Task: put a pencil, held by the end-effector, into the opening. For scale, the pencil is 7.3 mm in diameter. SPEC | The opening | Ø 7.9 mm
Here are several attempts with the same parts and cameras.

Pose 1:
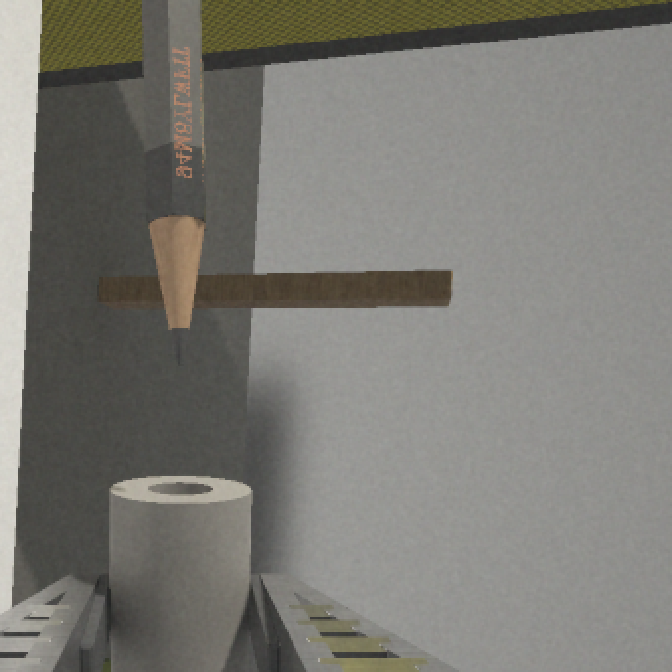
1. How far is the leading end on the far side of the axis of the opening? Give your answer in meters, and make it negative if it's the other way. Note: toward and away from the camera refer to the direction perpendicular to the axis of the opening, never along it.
-0.0037
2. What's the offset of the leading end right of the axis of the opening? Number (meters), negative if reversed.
-0.0002
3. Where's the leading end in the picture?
(179, 364)
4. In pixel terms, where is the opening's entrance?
(180, 488)

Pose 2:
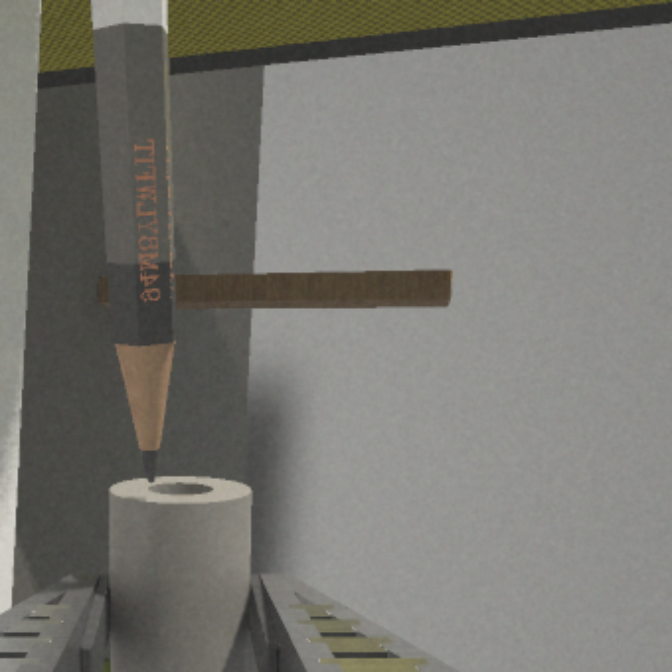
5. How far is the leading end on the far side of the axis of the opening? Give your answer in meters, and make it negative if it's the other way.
-0.0065
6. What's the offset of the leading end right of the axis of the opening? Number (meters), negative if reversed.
-0.0034
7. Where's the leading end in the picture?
(151, 481)
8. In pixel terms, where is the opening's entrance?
(180, 488)

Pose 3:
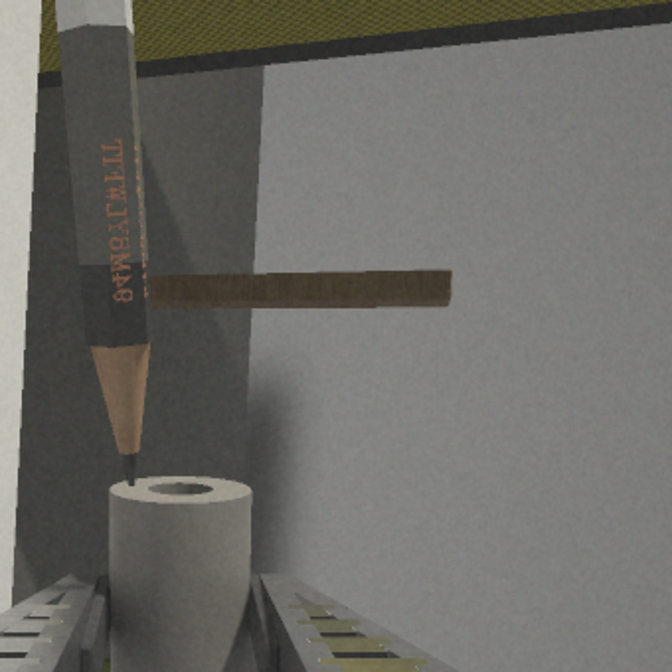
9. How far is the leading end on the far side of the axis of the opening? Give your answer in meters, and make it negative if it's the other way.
-0.0073
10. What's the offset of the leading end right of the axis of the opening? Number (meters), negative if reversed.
-0.0057
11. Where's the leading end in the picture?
(131, 485)
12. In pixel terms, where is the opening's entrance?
(180, 488)

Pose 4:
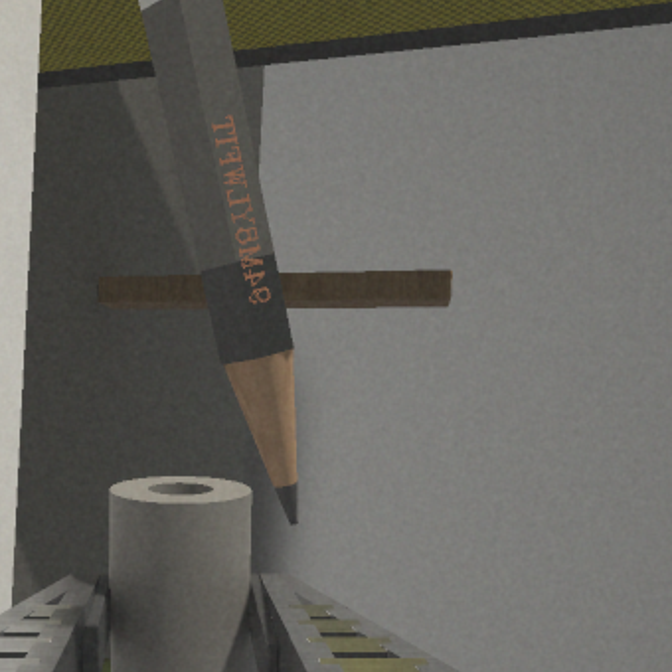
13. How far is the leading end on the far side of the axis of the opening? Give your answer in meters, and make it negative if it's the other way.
-0.0205
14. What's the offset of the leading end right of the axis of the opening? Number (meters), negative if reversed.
0.0119
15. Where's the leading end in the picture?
(294, 523)
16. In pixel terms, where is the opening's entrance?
(180, 488)

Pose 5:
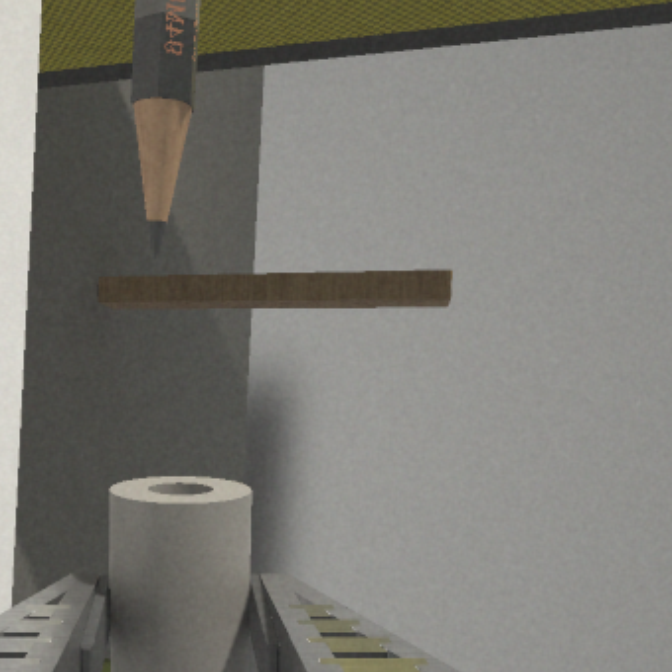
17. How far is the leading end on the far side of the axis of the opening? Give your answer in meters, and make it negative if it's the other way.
-0.0033
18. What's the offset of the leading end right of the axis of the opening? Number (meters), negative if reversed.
-0.0031
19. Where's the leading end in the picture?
(155, 258)
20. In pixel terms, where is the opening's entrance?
(180, 488)

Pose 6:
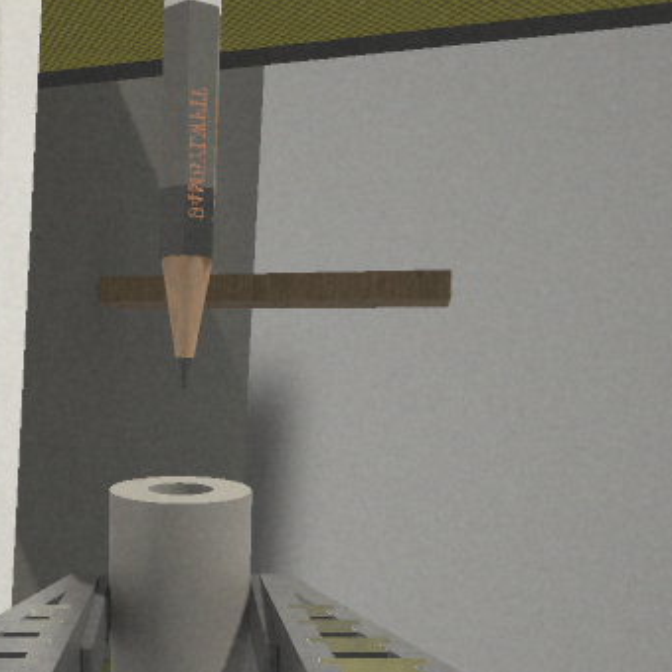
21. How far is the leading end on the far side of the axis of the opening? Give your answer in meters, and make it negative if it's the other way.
0.0044
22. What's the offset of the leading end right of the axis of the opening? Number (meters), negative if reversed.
0.0003
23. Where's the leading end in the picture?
(183, 389)
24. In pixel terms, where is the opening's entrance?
(180, 488)

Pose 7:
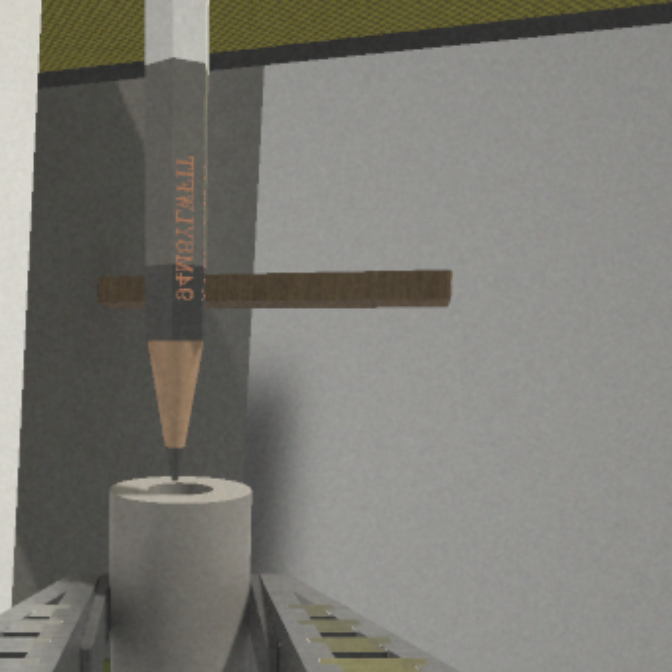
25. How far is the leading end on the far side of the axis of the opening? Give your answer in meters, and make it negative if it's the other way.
-0.0040
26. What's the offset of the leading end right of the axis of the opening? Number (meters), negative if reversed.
-0.0007
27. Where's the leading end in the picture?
(174, 480)
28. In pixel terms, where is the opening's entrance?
(180, 488)
